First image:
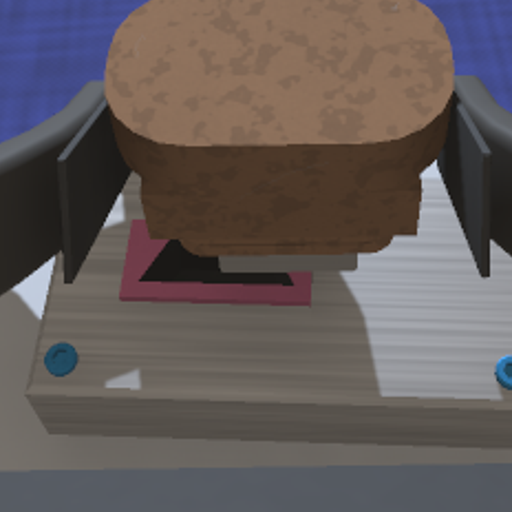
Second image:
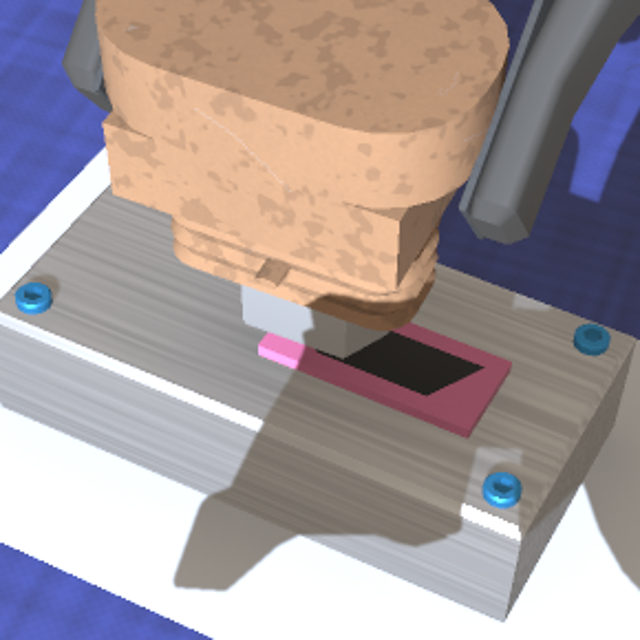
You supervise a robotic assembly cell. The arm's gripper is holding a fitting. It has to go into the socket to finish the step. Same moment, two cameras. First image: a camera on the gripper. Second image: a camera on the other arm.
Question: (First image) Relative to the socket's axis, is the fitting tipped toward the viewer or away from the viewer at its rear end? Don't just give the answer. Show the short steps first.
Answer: Lower end at (289, 255)
50 mm back along its center line: (280, 72)
If it were straight, that would be at (279, 88)
The difference has a component of 15.9 px away from the viewer
At about 5.53 px/mm, that's 15.9 / 5.53 = 2.9 mm
Its rear end leans asin(2.9 / 50) = 3° that way, so its lower end points toward the viewer
Answer: Away

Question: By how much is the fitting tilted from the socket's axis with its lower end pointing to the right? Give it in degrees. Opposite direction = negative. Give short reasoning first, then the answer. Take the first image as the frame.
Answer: Lower end at (289, 255)
50 mm back along its center line: (280, 72)
If it were straight, that would be at (279, 88)
The difference has a component of 3.0 px to the right
At about 6.92 px/mm, that's 3.0 / 6.92 = 0.4 mm
Its rear end leans asin(0.4 / 50) = 0° that way
Answer: 0

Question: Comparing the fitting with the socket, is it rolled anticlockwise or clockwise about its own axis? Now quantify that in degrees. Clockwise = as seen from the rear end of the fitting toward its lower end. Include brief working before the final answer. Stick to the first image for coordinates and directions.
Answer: Across its lower end, its midline runs from (227, 256) to (350, 254)
Matched to the socket, that would run from (227, 253) to (350, 256)
So it's rolled about 3° anticlockwise
Answer: 3 degrees anticlockwise
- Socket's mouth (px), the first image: (218, 259)
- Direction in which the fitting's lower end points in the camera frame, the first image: [0.01, 0.70, 0.71]
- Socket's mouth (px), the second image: (385, 353)
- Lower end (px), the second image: (304, 325)
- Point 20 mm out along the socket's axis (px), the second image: (393, 248)
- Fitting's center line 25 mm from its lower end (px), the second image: (303, 197)
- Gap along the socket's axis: 0.4 mm
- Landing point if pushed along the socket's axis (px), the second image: (304, 327)
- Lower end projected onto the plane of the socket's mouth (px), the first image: (289, 256)

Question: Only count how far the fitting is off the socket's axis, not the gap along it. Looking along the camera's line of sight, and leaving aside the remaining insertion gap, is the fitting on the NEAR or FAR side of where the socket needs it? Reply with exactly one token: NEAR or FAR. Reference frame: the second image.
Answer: FAR

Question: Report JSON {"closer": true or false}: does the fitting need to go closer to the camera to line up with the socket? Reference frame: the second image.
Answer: {"closer": true}
